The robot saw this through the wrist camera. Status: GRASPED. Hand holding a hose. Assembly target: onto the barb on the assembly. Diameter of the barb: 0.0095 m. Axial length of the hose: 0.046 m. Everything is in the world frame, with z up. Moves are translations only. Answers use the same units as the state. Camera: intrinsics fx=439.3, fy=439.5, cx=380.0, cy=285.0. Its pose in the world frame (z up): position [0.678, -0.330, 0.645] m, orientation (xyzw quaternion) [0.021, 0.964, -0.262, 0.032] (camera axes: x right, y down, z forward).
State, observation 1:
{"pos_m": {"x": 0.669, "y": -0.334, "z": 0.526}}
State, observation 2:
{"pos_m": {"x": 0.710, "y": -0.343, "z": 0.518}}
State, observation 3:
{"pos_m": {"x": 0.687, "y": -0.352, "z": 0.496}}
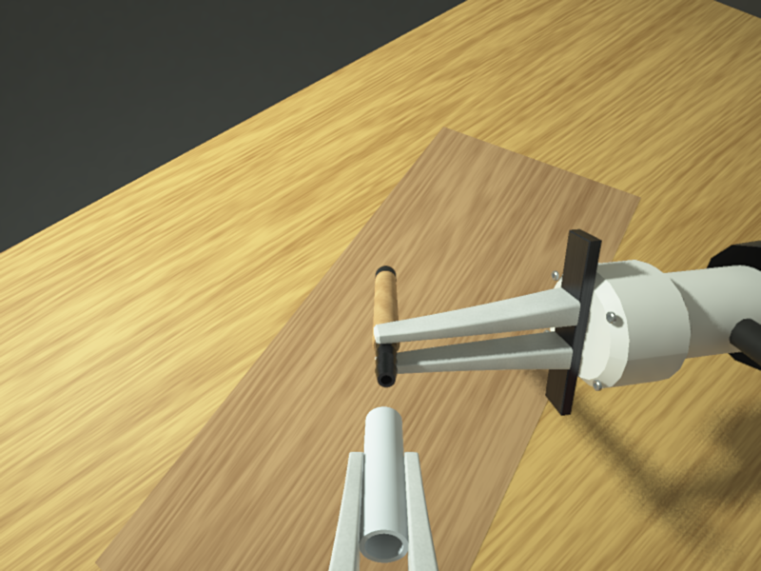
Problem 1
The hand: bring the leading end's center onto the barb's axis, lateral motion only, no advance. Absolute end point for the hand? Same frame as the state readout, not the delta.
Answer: {"x": 0.686, "y": -0.353, "z": 0.497}
